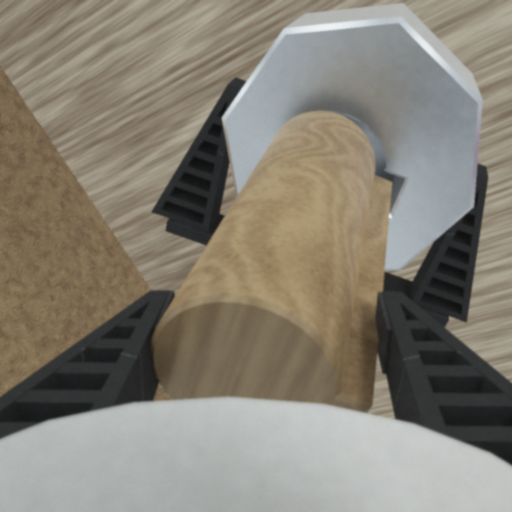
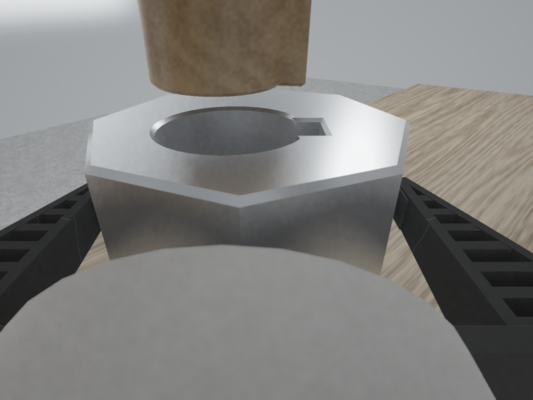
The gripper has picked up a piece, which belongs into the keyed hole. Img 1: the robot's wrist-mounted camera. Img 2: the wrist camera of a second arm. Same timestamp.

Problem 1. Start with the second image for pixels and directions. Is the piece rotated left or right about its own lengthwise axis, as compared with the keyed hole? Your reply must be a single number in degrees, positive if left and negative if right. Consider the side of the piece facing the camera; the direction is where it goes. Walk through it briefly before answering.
Across its leading end, its midline runs from (147, 78) to (290, 82)
Matched to the keyed hole, that would run from (145, 79) to (290, 81)
So it's rolled about 4° left
Answer: 4
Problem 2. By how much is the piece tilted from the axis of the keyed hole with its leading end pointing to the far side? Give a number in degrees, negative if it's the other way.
2
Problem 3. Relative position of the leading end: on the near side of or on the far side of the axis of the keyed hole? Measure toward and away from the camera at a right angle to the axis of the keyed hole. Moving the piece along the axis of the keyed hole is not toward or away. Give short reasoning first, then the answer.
The second image: leading end at (218, 80), keyed hole at (229, 126)
The first image: leading end at (321, 165), keyed hole at (328, 173)
Let g be the gap along the axis, d the offset away from the second image's camera, and s the offset to the right in the second image
s ≈ -2.3 mm
In the second image it looks 11.8 mm out along the axis: 0.95 g + 0.3 d = 11.8
In the first image it looks -1.4 mm out along the axis: 0.36 g - 0.92 d - 0.13 s = -1.4
Solving: g = 10.5 mm, d = 6.0 mm
Answer: Far side
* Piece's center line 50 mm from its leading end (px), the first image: (292, 242)
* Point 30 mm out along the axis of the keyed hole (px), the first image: (315, 209)
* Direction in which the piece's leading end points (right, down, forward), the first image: [0.18, -0.60, 0.78]
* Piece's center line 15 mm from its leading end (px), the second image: (214, 15)
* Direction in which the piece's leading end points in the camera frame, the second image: [-0.01, 0.85, 0.53]
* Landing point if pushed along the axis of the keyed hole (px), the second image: (220, 119)
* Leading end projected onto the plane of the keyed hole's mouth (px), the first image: (325, 154)
